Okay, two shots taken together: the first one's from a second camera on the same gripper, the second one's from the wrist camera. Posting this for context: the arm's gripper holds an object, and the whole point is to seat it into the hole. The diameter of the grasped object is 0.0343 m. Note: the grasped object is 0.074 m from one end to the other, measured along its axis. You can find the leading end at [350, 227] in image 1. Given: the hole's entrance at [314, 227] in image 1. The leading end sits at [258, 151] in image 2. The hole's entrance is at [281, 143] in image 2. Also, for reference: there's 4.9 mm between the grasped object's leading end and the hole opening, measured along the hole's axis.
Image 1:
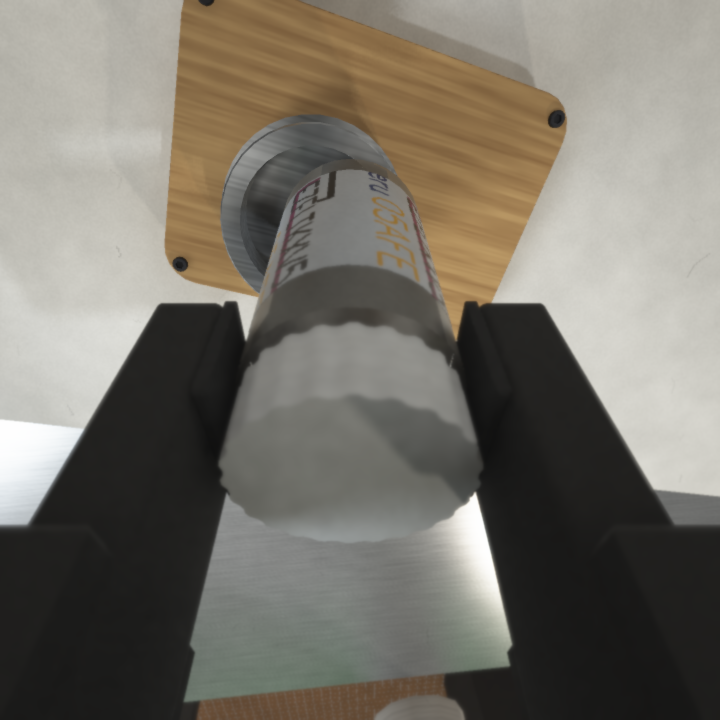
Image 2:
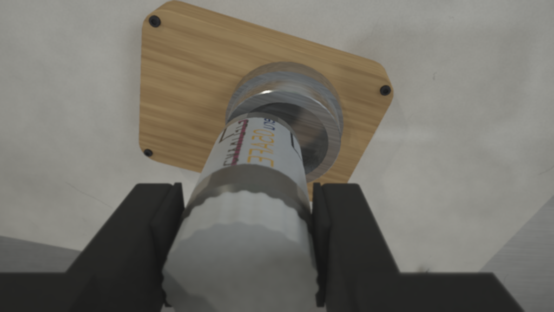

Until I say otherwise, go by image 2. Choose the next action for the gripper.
Swing the object's back end 2 degrees left and 14 degrees farther from the camera, pivoting on its leading end. Move the object 9.0 mm right and 2.1 mm closer to the camera. Then guide it straight in.
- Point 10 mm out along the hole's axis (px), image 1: [315, 235]
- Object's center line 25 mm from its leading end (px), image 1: [350, 279]
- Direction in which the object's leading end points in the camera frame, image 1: [0.00, -0.67, 0.74]
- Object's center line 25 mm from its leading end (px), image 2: [254, 179]
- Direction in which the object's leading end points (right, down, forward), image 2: [0.00, -0.40, 0.92]
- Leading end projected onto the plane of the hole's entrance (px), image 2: [259, 144]
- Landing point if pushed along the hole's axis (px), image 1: [349, 224]
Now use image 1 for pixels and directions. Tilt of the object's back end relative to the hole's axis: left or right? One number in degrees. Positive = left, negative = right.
4
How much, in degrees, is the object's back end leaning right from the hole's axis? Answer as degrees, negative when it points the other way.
-4
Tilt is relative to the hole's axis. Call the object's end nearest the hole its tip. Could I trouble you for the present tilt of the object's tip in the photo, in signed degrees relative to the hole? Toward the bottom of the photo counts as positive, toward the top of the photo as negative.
-14°
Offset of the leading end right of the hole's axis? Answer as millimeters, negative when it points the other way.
9.2
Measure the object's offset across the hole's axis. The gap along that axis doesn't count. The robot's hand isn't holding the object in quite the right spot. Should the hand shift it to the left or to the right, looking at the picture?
It should shift it to the left.
